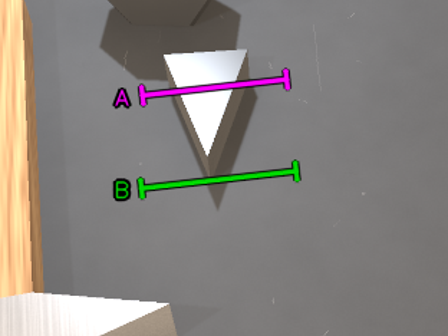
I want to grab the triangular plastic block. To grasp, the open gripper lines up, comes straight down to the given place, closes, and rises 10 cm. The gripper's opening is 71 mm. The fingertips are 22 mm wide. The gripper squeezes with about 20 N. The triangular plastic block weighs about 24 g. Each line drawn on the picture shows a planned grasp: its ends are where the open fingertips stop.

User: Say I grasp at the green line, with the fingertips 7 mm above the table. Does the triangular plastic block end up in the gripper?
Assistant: Yes
